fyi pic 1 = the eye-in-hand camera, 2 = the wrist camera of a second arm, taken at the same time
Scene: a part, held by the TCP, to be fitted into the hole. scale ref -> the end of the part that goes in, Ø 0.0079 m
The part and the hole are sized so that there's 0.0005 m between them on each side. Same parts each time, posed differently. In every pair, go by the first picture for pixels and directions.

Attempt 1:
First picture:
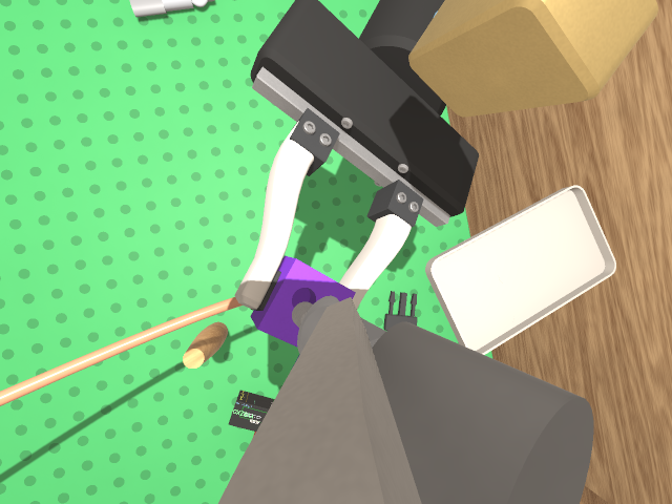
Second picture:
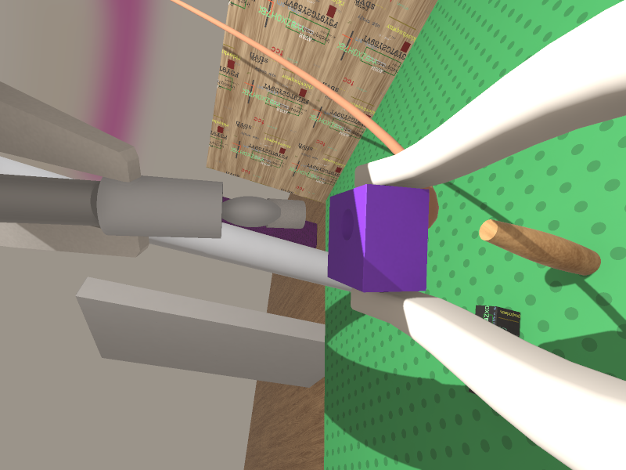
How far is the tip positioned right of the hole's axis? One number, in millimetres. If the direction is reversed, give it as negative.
-3.7

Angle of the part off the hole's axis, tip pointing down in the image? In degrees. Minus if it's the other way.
0

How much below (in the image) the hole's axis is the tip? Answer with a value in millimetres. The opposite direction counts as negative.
+1.8

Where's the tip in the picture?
x=303, y=314

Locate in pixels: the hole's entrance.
x=304, y=300

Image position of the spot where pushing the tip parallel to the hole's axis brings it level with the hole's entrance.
x=293, y=305

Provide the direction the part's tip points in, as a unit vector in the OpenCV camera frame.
[-0.38, -0.05, 0.92]

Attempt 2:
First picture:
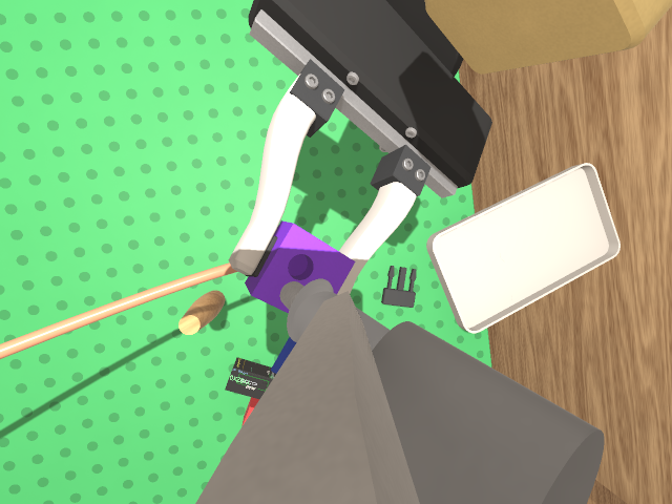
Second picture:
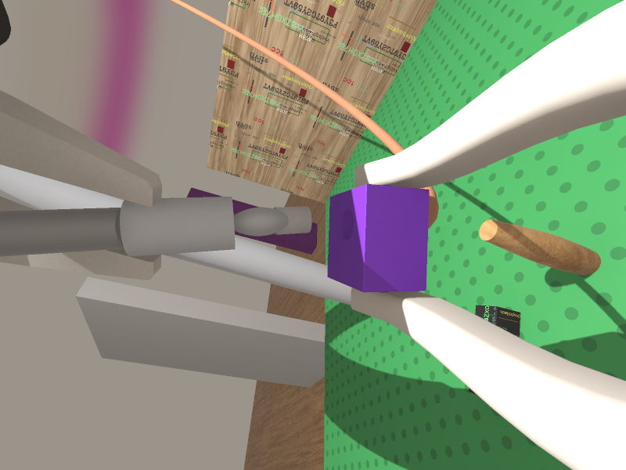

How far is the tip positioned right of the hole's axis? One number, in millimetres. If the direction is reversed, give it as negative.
-5.5

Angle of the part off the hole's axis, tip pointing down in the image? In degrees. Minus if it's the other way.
-3

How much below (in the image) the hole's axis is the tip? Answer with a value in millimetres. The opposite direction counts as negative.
+6.1

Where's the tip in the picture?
x=292, y=293

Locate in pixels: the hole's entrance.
x=300, y=267

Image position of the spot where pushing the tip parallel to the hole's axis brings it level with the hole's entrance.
x=285, y=286

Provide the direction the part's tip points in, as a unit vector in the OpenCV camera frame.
[-0.45, -0.18, 0.87]

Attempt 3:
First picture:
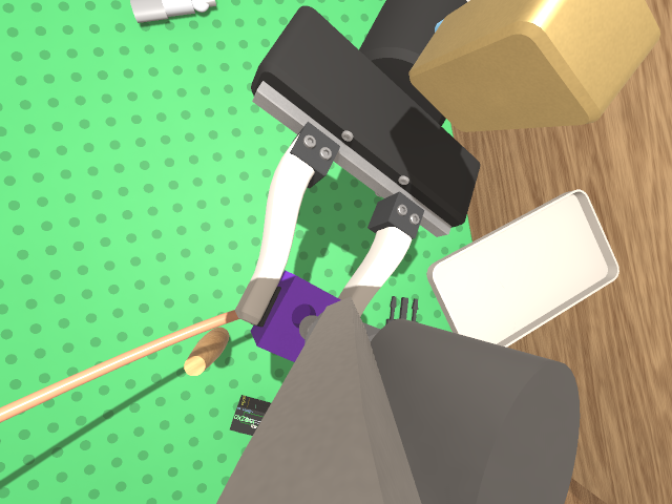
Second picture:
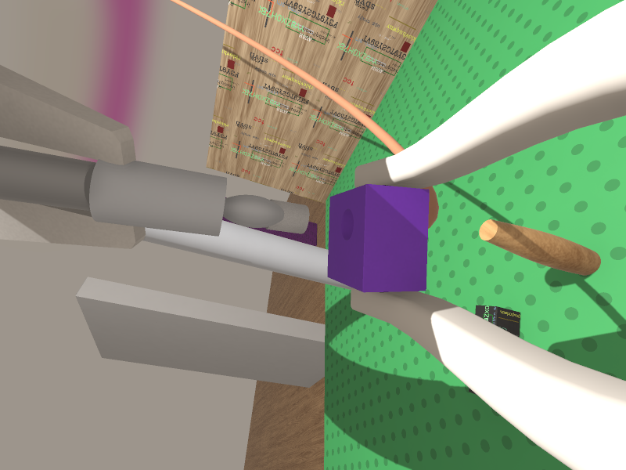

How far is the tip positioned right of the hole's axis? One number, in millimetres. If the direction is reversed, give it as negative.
-1.2

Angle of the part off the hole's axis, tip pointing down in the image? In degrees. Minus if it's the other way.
+6

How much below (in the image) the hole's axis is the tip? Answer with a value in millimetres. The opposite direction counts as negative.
+0.4

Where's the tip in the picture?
x=311, y=327

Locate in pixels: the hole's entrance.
x=304, y=316

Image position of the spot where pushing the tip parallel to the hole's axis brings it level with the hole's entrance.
x=300, y=318

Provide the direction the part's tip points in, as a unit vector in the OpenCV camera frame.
[-0.33, 0.05, 0.94]

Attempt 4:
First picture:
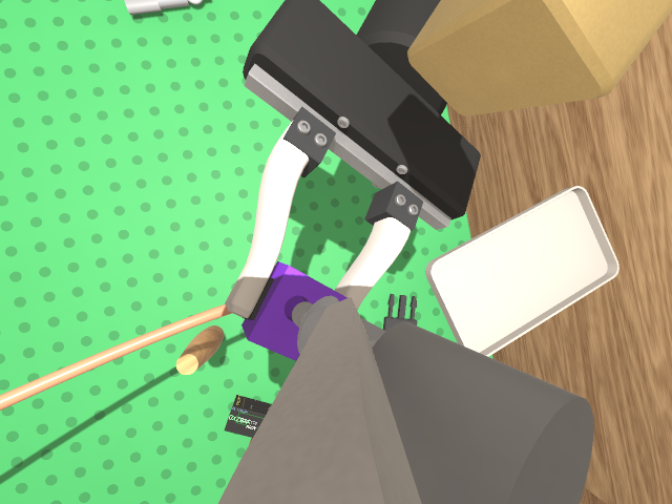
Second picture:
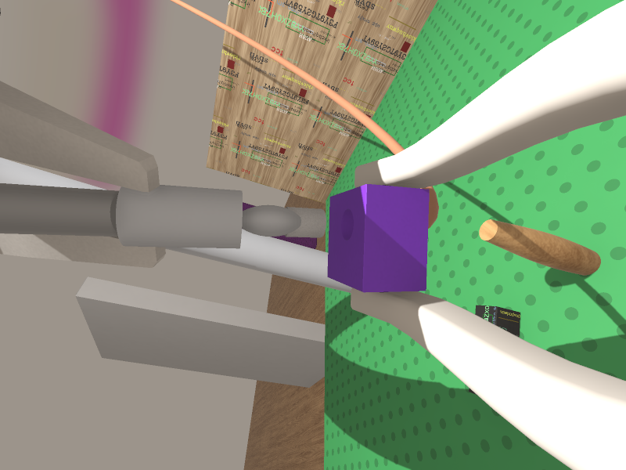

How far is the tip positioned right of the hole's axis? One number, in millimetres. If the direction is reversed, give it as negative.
0.0

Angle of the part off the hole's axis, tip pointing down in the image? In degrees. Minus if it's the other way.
0

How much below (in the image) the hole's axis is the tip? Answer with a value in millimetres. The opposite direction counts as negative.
0.0

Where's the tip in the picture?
x=303, y=314

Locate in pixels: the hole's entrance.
x=297, y=308

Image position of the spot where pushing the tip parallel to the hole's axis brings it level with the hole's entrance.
x=297, y=308

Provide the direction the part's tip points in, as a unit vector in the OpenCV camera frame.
[-0.38, -0.05, 0.92]

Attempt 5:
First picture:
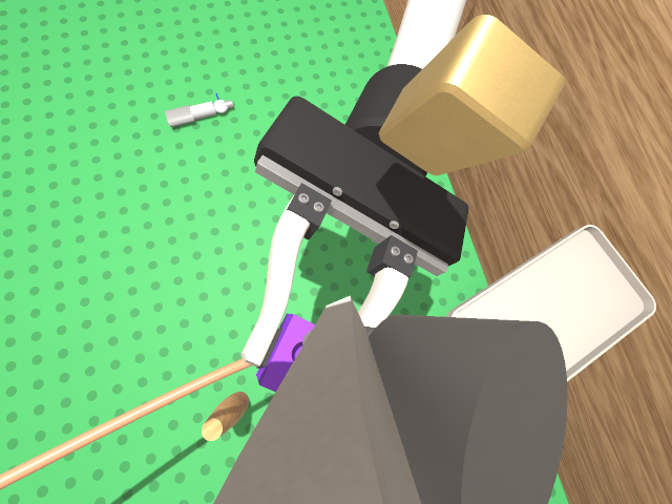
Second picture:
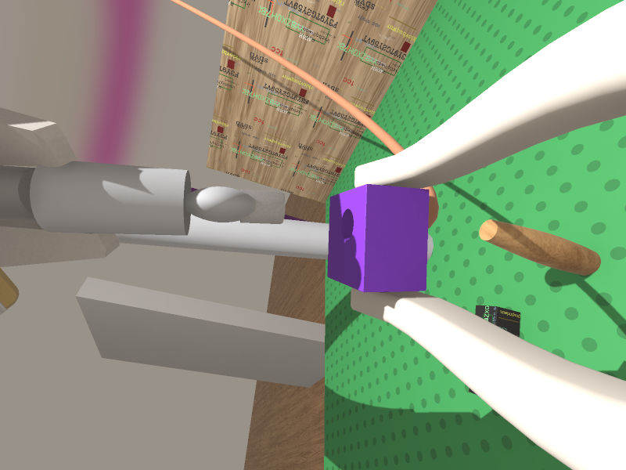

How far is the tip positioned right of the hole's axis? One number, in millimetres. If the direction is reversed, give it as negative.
-0.5

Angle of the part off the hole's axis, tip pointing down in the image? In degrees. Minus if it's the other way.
0

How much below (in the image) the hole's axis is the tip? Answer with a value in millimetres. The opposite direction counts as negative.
-6.0

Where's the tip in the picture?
x=314, y=342

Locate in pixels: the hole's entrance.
x=303, y=353

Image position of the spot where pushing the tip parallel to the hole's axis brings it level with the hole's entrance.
x=302, y=337

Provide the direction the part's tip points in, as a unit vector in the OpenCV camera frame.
[-0.31, 0.16, 0.94]

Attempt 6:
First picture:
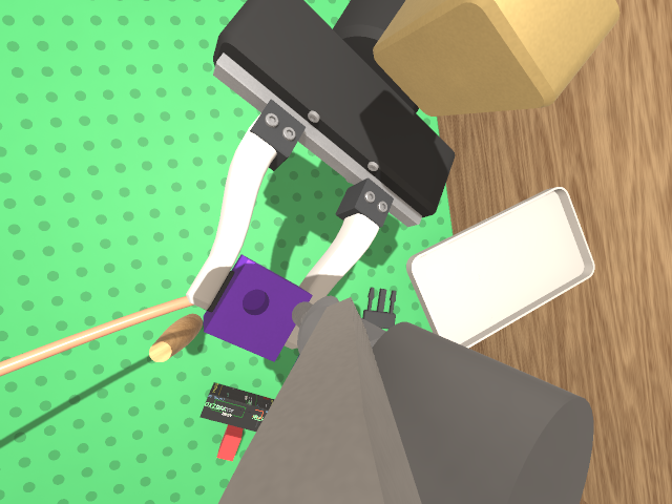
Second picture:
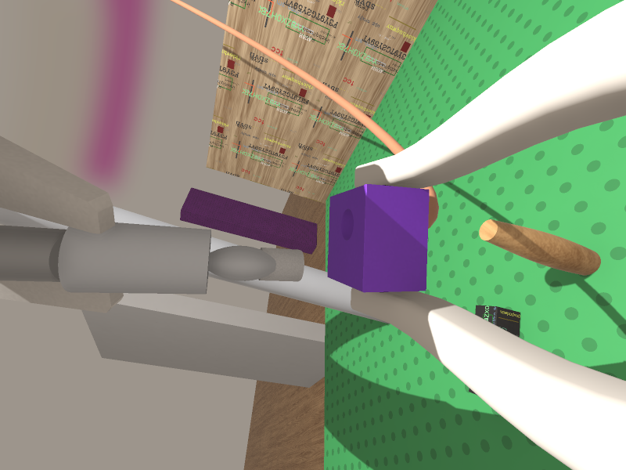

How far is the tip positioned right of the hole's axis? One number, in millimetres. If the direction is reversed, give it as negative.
+12.1

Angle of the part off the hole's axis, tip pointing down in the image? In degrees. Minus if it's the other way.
+2

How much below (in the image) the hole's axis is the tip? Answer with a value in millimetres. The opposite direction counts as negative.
+1.5

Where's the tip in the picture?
x=303, y=314

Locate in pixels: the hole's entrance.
x=256, y=302

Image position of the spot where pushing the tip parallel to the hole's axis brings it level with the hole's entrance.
x=291, y=302

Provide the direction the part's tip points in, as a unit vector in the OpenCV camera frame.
[-0.38, -0.05, 0.92]
